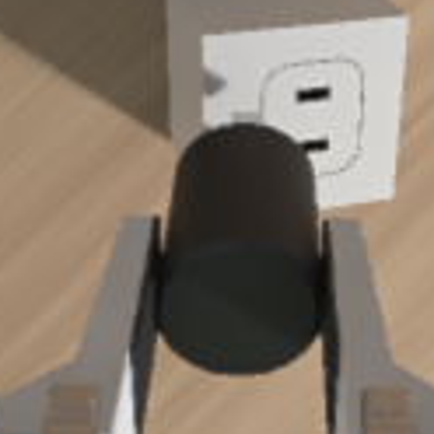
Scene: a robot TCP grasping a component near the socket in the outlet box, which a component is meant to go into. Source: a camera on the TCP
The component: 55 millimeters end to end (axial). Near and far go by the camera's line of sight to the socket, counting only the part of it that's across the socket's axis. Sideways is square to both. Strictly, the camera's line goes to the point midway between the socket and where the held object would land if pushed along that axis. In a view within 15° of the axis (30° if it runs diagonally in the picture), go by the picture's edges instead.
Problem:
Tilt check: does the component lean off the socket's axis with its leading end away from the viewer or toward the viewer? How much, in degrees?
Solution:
Away, 8 degrees
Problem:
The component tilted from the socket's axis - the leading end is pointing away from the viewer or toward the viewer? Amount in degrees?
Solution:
Away, 8 degrees
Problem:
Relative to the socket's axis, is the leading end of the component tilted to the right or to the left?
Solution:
Right
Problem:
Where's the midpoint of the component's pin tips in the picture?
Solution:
(247, 141)
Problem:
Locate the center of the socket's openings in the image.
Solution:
(312, 121)
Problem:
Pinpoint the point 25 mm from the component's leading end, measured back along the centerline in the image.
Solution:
(243, 208)
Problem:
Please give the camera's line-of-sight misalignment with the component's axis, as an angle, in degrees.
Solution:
30 degrees
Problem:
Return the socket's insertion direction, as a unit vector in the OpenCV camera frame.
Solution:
[-0.29, -0.44, 0.85]
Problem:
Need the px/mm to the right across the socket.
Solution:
4.6
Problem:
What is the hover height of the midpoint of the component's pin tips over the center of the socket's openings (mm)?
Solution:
4 mm
